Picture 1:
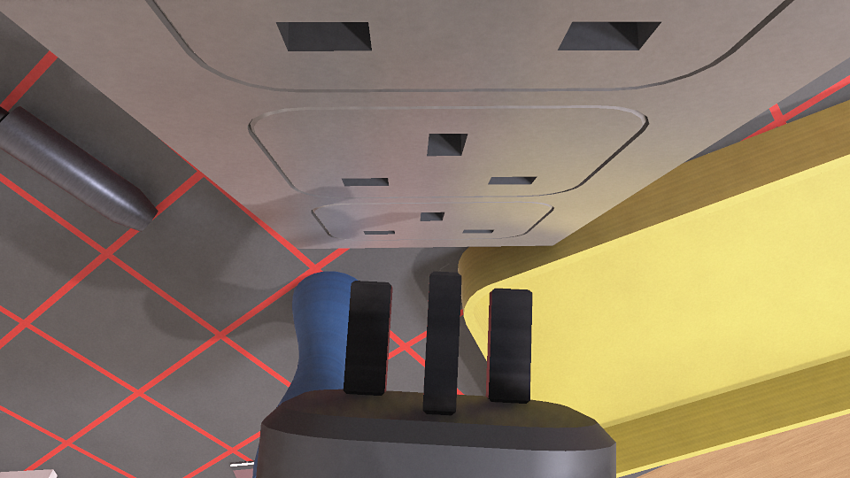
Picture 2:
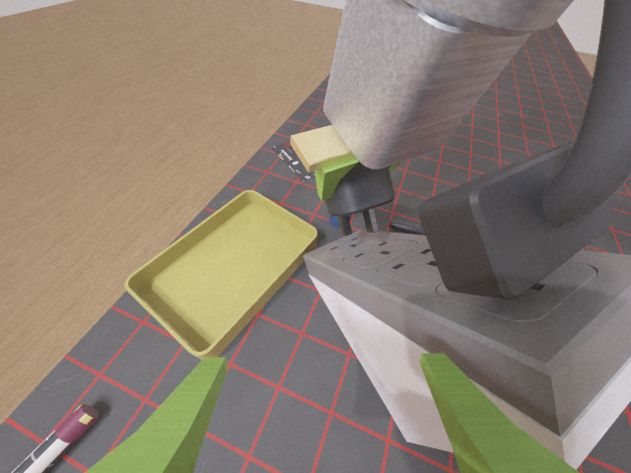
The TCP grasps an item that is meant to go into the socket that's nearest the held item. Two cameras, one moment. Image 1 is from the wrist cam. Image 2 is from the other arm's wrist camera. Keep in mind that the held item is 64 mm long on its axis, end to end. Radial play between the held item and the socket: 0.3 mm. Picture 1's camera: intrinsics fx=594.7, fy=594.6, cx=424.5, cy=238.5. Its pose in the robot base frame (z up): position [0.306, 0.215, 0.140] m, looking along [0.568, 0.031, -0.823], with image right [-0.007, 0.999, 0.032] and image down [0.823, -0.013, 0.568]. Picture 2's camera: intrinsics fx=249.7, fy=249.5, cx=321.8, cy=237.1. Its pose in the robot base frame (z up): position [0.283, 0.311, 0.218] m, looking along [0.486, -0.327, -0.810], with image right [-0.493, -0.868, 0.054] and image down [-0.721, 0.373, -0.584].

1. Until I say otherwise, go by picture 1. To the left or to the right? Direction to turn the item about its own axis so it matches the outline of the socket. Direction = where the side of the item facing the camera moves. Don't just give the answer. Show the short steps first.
Across its tip, its midline runs from [344, 275] to [542, 285]
Matched to the socket, that would run from [344, 274] to [541, 285]
So it's rolled about 2° to the left
=> right
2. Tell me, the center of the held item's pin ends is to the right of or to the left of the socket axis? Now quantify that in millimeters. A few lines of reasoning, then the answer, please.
Tip at [443, 280], socket at [442, 163]
Gap along the axis ≈ 15.1 mm
Pushed straight in, it lands at [440, 178]
Its miss has a component of 2.1 px to the left
Scale that way ≈ 7.09 px/mm
Offset = 2.1 / 7.09 = 0.3 mm
=> 0.3 mm left
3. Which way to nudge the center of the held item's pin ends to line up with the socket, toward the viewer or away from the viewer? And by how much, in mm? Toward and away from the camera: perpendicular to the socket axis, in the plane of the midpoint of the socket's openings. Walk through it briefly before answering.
Picture 1: tip at [443, 280], socket at [442, 163]
Picture 2: tip at [366, 231], socket at [378, 251]
Let g be the gap along the axis, d the offset away from picture 1's camera, and s the offset to the right in picture 1
s ≈ -0.3 mm
In picture 1 it looks 16.6 mm out along the axis: 0.96 g + 0.29 d = 16.6
In picture 2 it looks -4.2 mm across the axis (right is positive): -0.57 d - 0.82 s = -4.2
Solving: g = 14.9 mm, d = 7.8 mm
=> 7.8 mm toward
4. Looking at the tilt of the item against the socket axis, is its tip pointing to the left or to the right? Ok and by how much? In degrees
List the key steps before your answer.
Tip at [443, 280]
20 mm back along its center line: [436, 424]
If it were straight, that would be at [446, 424]
The difference has a component of 10.2 px to the left
At about 7.26 px/mm, that's 10.2 / 7.26 = 1.4 mm
Its tail end leans asin(1.4 / 20) = 4° that way, so its tip points to the right
=> 4° right
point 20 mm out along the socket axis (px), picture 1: [446, 312]
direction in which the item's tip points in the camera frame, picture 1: [0.05, -0.99, 0.16]
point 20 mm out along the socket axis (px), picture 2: [370, 225]
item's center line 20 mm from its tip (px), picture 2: [360, 204]
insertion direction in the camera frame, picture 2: [0.32, 0.92, 0.21]
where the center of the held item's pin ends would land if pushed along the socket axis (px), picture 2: [372, 249]
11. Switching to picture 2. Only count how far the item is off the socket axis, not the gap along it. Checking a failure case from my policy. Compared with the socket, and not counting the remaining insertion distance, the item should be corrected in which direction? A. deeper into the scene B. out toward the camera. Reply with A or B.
B
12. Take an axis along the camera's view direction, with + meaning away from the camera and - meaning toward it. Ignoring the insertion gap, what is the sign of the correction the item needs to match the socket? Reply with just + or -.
-
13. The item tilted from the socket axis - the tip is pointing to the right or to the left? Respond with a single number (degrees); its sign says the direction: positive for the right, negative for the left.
-3
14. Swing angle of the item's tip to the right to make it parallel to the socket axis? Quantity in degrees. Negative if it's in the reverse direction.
+3
